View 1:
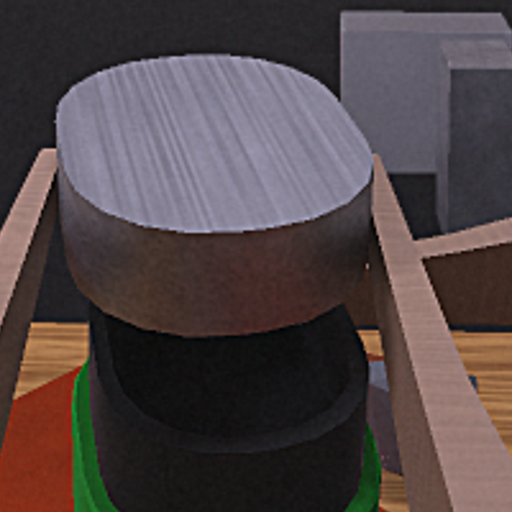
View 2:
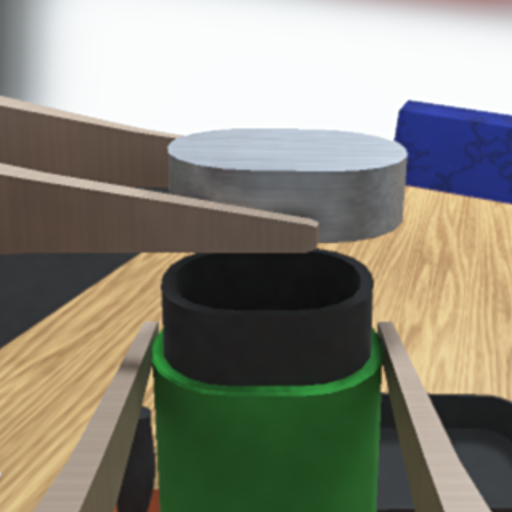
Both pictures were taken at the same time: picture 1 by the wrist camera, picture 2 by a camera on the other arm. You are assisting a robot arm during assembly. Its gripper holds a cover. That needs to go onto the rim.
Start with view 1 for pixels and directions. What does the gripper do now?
Shift the cover 2.9 mm right and 4.0 mm to the near side. Then guide it straight on.
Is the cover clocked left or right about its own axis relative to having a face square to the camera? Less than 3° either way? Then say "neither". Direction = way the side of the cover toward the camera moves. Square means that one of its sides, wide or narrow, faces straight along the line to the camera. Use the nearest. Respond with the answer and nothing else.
right
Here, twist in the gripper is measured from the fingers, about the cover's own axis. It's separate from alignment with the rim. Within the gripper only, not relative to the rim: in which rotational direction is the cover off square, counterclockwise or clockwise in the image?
Counterclockwise
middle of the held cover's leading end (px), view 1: (208, 222)
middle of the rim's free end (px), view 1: (223, 328)
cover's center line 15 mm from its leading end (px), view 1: (208, 137)
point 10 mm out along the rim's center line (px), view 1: (225, 275)
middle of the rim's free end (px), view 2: (267, 277)
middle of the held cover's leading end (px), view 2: (285, 210)
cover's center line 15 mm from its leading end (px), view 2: (287, 151)
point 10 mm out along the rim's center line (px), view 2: (267, 239)
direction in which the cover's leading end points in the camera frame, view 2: [-0.02, 0.97, 0.25]
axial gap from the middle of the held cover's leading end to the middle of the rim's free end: 16.9 mm
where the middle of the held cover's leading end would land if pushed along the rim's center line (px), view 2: (285, 273)
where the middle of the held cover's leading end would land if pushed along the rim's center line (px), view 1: (206, 311)
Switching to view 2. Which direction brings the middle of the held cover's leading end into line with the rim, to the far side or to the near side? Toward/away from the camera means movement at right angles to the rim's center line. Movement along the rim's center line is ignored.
near side
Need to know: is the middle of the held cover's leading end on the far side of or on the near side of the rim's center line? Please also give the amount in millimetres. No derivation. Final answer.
far side, 2.0 mm
